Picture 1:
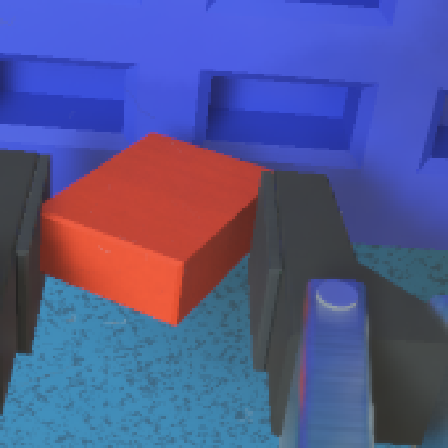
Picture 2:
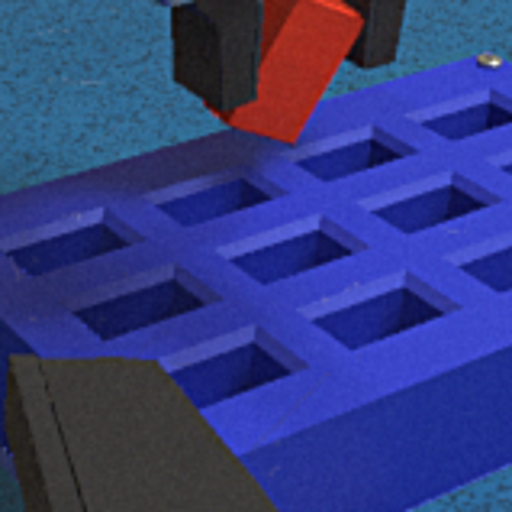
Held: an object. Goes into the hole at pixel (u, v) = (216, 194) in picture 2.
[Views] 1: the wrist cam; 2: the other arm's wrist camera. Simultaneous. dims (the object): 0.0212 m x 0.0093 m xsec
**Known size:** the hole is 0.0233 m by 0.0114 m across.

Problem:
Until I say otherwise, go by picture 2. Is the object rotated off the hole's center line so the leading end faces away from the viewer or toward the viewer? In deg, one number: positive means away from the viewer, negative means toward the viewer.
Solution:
-13
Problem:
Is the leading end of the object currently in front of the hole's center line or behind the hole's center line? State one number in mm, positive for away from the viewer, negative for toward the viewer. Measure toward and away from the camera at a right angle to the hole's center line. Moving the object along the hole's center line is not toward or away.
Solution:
10.0
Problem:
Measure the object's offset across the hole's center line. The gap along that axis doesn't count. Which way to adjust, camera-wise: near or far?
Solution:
Near.
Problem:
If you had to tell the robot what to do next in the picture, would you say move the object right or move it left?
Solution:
I'd say move it left.
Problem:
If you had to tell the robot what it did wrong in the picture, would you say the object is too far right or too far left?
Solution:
I'd say it's too far right.
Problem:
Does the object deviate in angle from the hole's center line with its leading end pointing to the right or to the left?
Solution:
left
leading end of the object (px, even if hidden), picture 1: (213, 178)
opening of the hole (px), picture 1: (283, 120)
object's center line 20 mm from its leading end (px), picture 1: (146, 232)
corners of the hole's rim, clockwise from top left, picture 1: (211, 82), (363, 94), (350, 157), (205, 146)
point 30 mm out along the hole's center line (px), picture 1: (296, 235)
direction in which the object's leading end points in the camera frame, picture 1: [0.45, -0.40, 0.79]
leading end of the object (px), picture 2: (247, 125)
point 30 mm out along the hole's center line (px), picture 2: (224, 63)
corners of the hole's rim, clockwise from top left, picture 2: (154, 196), (243, 169), (277, 192), (187, 221)
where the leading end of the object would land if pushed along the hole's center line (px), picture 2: (243, 173)
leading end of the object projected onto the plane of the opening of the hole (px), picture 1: (212, 139)
